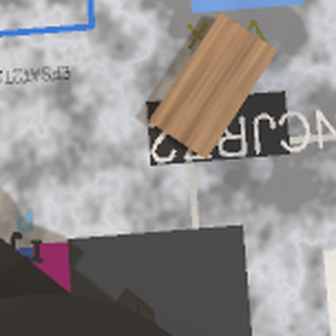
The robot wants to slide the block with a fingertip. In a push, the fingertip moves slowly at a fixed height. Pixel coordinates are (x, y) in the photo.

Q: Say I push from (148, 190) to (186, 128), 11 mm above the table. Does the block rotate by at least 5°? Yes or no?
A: No

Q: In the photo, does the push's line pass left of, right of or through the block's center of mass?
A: Through it

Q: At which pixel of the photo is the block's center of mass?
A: (213, 86)

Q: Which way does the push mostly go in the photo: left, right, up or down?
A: up
